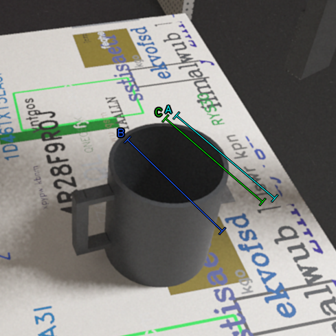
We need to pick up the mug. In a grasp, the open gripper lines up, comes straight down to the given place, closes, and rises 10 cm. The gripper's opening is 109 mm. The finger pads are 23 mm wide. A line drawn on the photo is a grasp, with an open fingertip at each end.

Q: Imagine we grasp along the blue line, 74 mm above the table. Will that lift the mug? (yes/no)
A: yes
